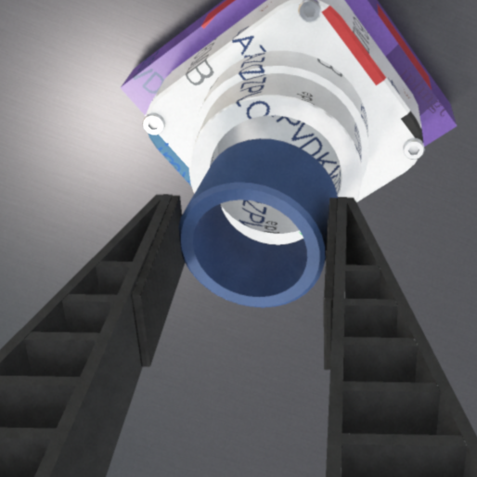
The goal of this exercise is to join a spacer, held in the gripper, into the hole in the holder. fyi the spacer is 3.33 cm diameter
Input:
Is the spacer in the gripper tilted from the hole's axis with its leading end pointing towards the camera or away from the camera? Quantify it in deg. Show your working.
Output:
Leading end at (270, 200)
20 mm back along its center line: (251, 245)
If it were straight, that would be at (262, 243)
The difference has a component of 4.8 px away from the camera
At about 3.81 px/mm, that's 4.8 / 3.81 = 1.3 mm
Its rear end leans asin(1.3 / 20) = 4° that way, so its leading end points towards the camera
Answer: 4° towards

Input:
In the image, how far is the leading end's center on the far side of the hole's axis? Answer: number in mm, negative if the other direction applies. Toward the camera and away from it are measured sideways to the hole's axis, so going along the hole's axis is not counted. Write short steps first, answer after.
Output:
Leading end at (270, 200), hole at (275, 176)
Gap along the axis ≈ 12.3 mm
Pushed straight in, it lands at (275, 177)
Its miss has a component of 0.3 px away from the camera
Scale that way ≈ 3.46 px/mm
Offset = 0.3 / 3.46 = 0.1 mm
Answer: 0.1

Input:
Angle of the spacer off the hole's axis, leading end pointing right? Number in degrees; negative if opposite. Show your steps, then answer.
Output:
Leading end at (270, 200)
20 mm back along its center line: (251, 245)
If it were straight, that would be at (262, 243)
The difference has a component of 10.2 px left
At about 4.53 px/mm, that's 10.2 / 4.53 = 2.3 mm
Its rear end leans asin(2.3 / 20) = 7° that way, so its leading end points right
Answer: 7

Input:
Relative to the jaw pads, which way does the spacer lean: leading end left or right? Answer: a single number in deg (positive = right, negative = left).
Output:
7

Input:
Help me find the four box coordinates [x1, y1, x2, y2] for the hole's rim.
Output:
[209, 115, 341, 233]

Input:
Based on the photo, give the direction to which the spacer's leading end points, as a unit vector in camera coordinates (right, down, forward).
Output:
[0.14, -0.52, 0.84]

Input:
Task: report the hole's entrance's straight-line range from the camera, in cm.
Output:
21.0 cm
